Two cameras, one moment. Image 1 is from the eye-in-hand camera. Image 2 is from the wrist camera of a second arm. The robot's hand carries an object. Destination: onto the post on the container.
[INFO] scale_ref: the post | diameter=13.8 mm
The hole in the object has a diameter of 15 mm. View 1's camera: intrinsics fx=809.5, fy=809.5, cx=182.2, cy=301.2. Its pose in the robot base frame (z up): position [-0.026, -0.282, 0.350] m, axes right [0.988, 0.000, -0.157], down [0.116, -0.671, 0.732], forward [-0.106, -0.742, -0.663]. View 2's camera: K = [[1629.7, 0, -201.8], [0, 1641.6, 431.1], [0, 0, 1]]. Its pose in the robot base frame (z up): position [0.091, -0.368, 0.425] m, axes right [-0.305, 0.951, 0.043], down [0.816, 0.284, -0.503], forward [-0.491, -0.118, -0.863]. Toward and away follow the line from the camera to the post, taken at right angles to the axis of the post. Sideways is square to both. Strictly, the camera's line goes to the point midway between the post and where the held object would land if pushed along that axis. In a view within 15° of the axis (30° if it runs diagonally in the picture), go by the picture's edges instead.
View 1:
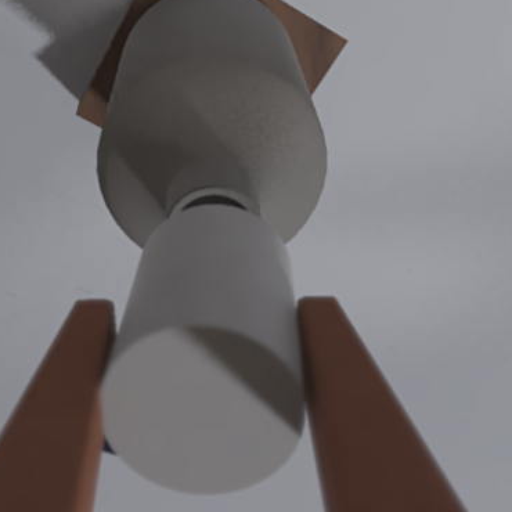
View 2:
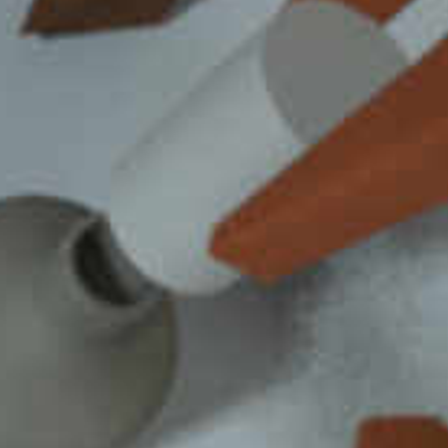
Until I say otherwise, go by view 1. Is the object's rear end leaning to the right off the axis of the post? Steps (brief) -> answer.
Leading end at [215, 275]
20 mm back along its center line: [206, 360]
If it were straight, that would be at [218, 374]
The difference has a component of 11.7 px to the left
At about 9.63 px/mm, that's 11.7 / 9.63 = 1.2 mm
Its rear end leans asin(1.2 / 20) = 3° that way, so its leading end points to the right
Answer: no
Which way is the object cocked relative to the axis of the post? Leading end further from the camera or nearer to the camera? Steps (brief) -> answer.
If it were straight, the object would be seen about 31° from end-on
It's seen about 26° from end-on
Its rear end leans 31 - 26 = 5° nearer to the camera, so its leading end points further from the camera
Answer: further
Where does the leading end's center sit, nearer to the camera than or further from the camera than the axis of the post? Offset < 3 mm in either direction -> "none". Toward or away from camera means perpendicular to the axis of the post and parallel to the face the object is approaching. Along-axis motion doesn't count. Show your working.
View 1: leading end at [215, 275], post at [213, 231]
View 2: leading end at [178, 217], post at [116, 262]
Let g be the gap along the axis, d the offset away from view 1's camera, and s the offset to the right in view 1
s ≈ 0.0 mm
In view 1 it looks 5.6 mm out along the axis: 0.47 g + 0.88 d = 5.6
In view 2 it looks 8.5 mm out along the axis: 0.56 g - 0.42 d - 0.71 s = 8.5
Solving: g = 14.2 mm, d = -1.2 mm
Answer: none
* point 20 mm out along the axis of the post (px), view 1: [216, 309]
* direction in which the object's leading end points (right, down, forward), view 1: [0.08, -0.47, 0.88]
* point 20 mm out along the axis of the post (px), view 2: [193, 191]
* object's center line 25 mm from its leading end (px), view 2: [315, 107]
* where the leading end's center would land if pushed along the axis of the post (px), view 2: [125, 266]
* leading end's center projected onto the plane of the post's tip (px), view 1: [213, 223]
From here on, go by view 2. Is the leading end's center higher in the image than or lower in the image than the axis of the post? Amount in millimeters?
lower, 1.0 mm
